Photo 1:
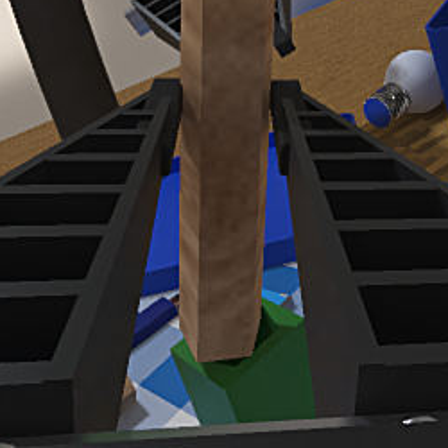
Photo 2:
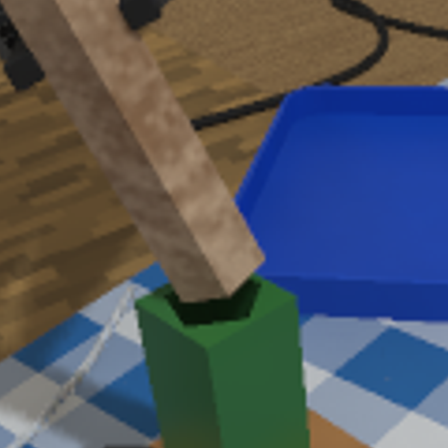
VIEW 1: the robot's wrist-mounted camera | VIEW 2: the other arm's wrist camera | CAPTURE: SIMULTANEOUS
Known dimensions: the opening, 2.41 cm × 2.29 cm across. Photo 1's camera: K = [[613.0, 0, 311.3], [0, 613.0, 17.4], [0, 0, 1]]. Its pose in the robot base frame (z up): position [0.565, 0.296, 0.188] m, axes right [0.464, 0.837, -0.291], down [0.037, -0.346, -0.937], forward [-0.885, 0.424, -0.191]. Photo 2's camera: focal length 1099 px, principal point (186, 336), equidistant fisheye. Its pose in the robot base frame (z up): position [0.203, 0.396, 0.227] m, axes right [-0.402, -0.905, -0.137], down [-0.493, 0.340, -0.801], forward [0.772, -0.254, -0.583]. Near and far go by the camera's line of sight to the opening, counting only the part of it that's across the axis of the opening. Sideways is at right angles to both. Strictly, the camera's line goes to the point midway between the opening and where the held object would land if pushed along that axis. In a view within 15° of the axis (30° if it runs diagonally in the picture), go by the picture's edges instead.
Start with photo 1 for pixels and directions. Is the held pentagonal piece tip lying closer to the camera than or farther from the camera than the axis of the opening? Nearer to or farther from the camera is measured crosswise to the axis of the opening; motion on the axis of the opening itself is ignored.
Closer
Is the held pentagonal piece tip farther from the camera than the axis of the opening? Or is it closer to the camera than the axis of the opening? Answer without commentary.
Closer
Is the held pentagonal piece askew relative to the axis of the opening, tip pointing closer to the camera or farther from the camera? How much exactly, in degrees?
Farther, 10°
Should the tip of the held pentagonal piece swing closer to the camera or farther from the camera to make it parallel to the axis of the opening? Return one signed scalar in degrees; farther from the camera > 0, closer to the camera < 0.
-10
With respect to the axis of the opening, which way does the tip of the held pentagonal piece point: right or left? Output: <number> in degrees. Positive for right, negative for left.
-18
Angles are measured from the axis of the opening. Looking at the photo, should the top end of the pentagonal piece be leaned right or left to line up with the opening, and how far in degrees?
Left, 18°
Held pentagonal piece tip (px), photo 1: (221, 331)
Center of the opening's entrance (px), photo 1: (236, 333)
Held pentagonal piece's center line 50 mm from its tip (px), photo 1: (226, 163)
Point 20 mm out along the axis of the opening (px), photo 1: (213, 271)
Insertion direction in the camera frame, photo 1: [0.29, 0.94, 0.19]
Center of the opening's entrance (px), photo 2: (214, 298)
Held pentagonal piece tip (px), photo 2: (222, 275)
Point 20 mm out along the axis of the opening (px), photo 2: (203, 227)
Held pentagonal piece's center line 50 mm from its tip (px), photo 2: (120, 99)
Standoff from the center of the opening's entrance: 4.3 mm
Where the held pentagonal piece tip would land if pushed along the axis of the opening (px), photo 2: (224, 290)
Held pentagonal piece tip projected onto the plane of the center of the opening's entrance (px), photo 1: (226, 345)
